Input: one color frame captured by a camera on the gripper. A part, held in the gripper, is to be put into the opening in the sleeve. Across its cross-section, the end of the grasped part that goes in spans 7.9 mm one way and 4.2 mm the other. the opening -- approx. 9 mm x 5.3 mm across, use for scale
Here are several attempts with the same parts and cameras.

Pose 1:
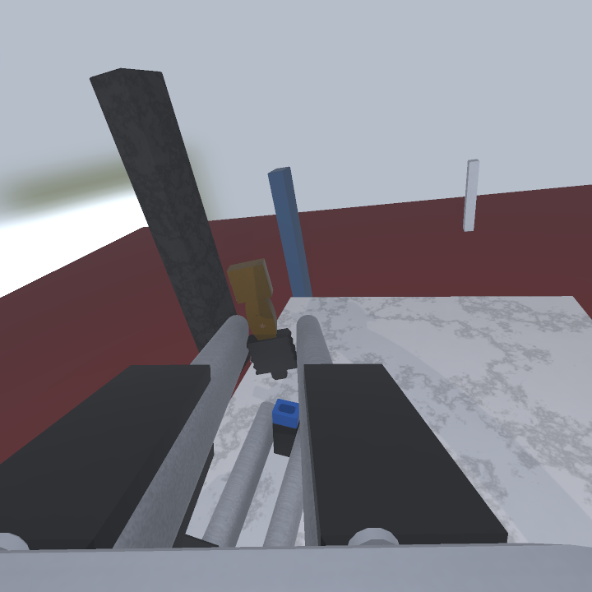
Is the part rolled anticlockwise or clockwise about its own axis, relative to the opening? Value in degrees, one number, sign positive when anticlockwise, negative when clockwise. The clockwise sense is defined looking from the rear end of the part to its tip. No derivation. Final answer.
+15
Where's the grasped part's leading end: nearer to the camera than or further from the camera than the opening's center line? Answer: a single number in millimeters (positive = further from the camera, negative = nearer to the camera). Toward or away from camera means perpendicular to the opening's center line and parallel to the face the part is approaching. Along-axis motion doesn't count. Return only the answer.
+2
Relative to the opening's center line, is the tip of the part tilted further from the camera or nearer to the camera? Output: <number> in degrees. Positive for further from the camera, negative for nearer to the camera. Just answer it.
-5
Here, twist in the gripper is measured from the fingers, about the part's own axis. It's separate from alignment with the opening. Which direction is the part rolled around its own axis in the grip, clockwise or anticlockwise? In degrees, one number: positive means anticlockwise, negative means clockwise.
-2
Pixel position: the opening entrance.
(286, 408)
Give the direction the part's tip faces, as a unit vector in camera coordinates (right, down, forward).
[0.22, 0.88, 0.43]

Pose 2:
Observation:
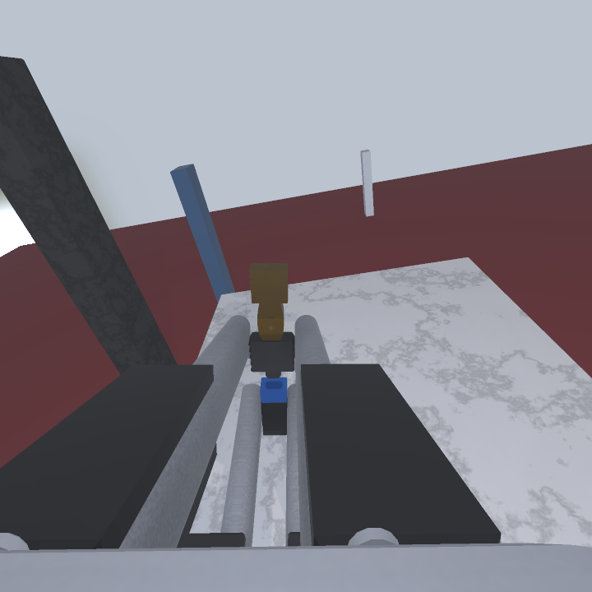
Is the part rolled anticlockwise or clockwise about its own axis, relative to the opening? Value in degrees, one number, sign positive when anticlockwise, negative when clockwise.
0
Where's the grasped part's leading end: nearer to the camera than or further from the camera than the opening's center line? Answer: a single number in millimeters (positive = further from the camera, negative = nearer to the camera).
0
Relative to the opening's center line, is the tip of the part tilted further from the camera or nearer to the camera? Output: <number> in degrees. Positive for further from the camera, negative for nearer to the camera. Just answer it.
0
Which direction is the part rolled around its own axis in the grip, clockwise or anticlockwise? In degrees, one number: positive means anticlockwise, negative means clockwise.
0
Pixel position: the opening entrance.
(273, 384)
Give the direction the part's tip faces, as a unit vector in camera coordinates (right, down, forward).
[-0.01, 0.86, 0.51]

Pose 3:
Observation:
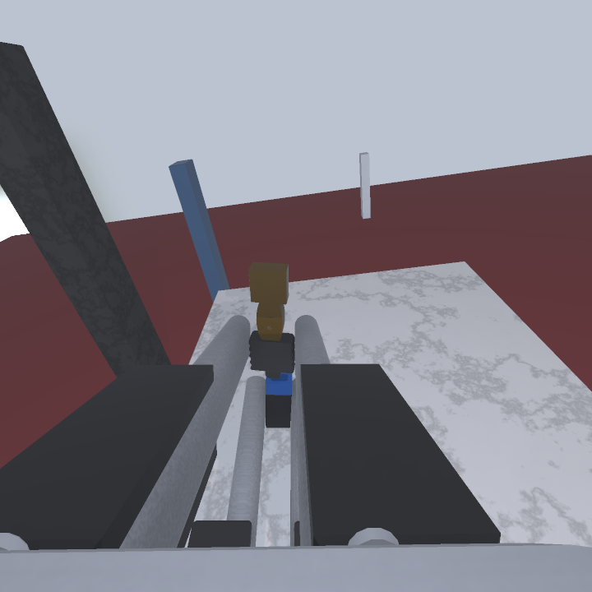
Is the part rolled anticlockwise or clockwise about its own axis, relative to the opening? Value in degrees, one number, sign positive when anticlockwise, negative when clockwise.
-8
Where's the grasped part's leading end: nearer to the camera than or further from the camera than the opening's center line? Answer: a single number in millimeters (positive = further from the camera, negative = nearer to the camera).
-2
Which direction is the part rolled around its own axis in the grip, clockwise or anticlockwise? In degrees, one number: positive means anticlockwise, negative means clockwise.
-8
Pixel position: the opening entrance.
(279, 376)
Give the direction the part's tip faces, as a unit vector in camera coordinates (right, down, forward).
[-0.01, 0.86, 0.51]

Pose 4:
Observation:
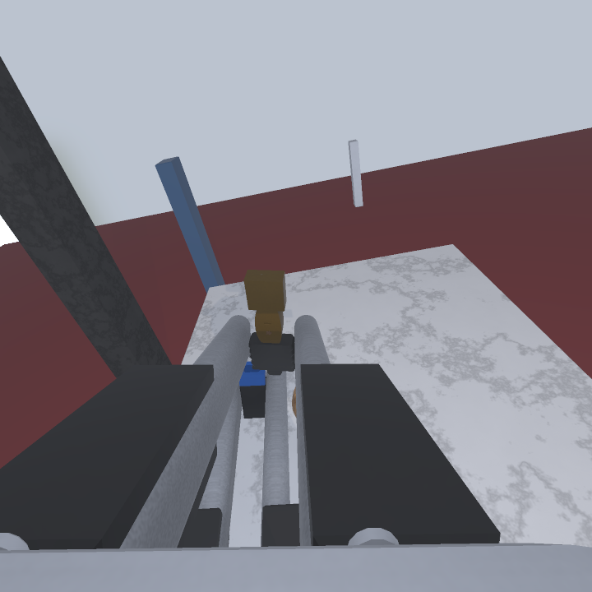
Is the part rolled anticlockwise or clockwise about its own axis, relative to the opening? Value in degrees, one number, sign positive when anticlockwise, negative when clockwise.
-8
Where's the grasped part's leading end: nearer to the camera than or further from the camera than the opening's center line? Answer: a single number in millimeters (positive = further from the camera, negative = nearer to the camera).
-6
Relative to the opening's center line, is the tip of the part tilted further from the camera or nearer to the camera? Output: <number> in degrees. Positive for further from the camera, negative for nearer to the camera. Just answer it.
+6
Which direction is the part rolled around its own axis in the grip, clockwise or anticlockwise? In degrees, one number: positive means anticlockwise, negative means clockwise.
-6
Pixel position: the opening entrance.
(251, 367)
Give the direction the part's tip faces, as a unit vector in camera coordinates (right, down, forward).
[0.03, 0.78, 0.63]

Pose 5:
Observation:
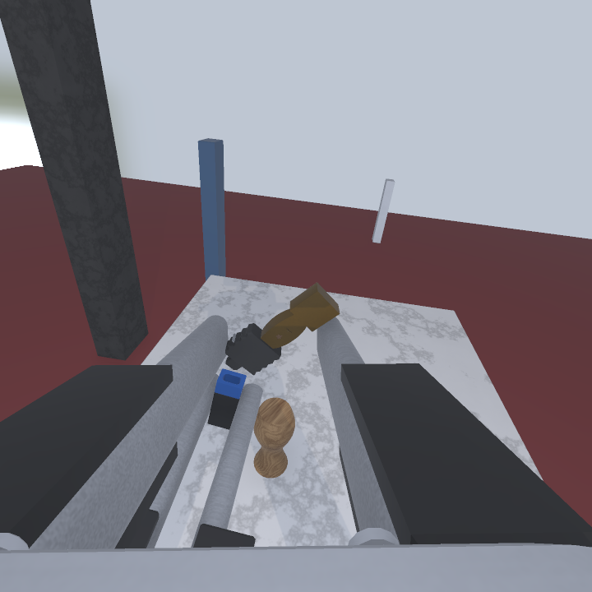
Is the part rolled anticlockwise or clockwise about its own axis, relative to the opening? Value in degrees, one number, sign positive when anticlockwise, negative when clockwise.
+7
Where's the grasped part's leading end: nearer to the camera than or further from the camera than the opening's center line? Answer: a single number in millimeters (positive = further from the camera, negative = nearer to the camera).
-3
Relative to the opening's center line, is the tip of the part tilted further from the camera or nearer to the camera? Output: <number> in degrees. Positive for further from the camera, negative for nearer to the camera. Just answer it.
+1
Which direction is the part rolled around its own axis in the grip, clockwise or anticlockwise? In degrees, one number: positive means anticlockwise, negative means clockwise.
-1
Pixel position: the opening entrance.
(232, 378)
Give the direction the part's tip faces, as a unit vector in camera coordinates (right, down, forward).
[-0.76, 0.55, 0.35]

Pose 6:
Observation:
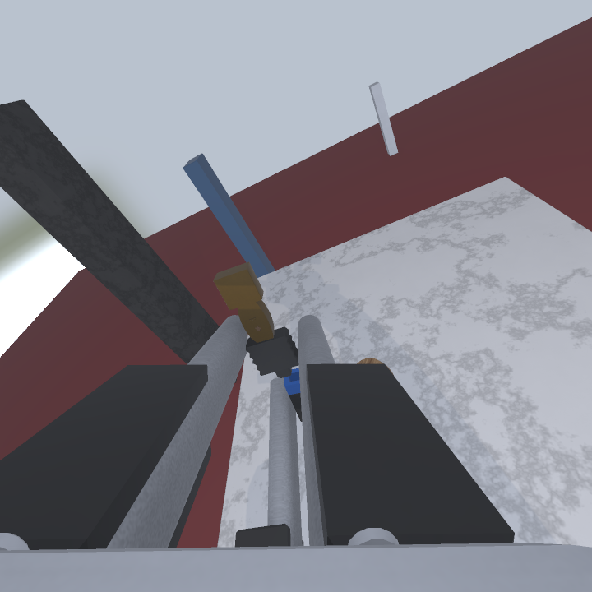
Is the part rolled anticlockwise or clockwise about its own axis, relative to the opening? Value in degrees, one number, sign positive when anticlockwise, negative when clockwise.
0
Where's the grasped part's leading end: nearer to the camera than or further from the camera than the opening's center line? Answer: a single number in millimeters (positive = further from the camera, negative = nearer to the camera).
-3
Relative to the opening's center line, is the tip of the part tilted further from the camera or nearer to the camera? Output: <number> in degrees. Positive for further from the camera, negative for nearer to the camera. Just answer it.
-9
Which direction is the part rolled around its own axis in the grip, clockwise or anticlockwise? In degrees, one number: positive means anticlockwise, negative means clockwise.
-2
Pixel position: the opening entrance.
(296, 375)
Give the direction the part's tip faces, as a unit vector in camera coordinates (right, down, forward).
[0.35, 0.82, 0.45]

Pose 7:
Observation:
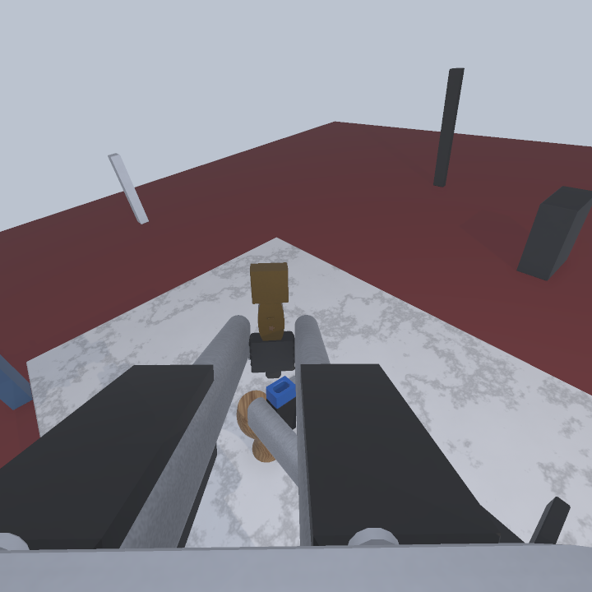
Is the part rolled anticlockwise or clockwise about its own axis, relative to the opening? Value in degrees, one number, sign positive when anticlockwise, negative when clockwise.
-36
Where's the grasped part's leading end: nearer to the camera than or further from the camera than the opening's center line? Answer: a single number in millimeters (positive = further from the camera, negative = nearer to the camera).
-4
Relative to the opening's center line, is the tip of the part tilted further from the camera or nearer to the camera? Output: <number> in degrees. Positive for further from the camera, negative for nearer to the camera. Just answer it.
0
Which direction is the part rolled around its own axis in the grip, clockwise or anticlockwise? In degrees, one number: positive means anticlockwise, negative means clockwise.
+4
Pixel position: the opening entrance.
(281, 386)
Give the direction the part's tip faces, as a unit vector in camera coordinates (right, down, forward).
[-0.01, 0.86, 0.51]

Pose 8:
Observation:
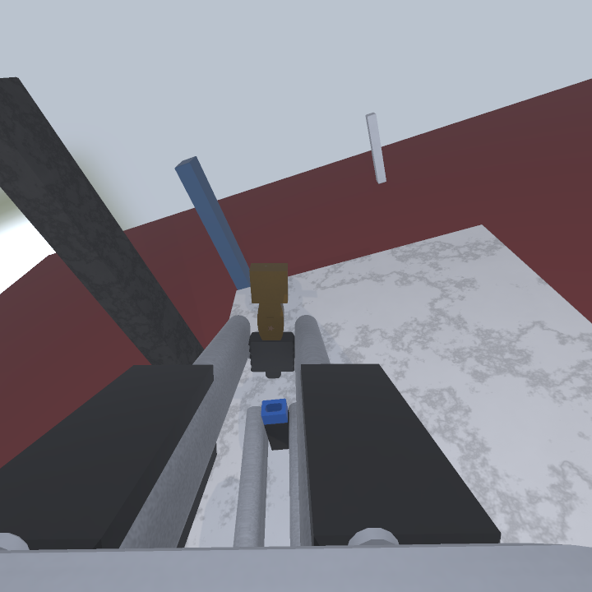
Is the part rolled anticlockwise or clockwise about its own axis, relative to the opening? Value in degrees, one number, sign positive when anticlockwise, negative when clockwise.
0
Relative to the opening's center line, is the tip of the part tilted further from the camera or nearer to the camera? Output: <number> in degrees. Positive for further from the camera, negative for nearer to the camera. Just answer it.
-2
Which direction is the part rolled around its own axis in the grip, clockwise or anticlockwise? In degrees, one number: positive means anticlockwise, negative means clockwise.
0
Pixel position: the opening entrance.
(273, 407)
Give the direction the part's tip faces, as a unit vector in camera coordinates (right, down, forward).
[-0.01, 0.86, 0.51]
